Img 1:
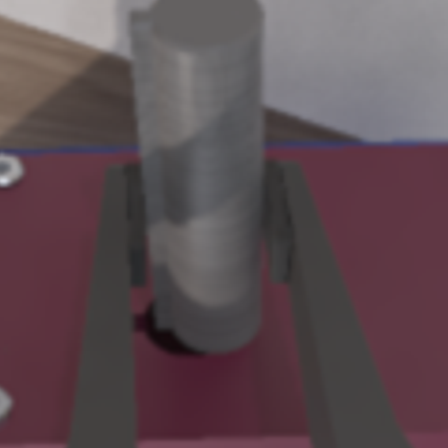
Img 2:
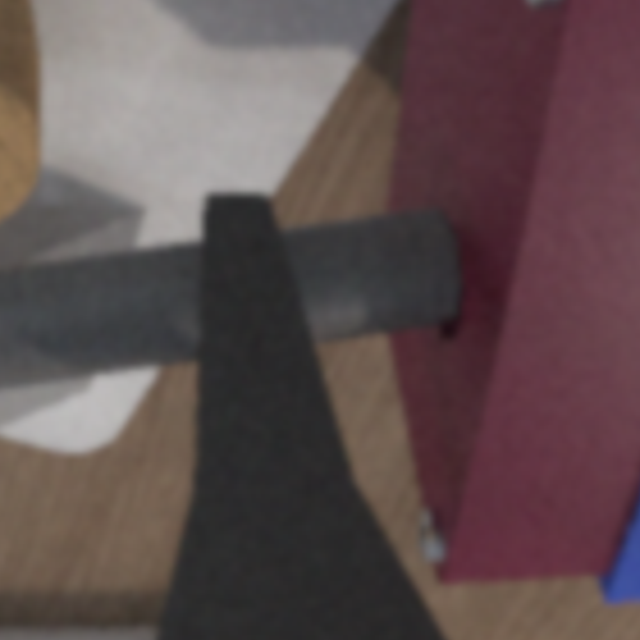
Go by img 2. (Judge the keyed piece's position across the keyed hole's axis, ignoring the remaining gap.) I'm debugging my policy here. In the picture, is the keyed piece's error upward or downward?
Upward
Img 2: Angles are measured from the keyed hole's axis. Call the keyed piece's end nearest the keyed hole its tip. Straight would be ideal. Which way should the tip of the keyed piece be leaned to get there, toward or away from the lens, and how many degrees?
Toward the lens, 2°
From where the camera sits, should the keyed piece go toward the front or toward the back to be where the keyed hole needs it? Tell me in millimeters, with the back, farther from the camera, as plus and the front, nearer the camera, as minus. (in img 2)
+2.8 mm
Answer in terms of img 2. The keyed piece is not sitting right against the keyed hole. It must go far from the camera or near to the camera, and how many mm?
Far from the camera, by 2.8 mm.
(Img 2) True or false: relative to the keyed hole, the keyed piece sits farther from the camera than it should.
False
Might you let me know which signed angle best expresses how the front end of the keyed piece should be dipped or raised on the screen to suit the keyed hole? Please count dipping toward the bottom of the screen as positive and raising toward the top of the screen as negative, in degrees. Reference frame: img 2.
+7°
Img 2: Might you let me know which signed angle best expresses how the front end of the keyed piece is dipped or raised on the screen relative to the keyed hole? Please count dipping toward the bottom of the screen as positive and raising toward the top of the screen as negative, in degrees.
-7°
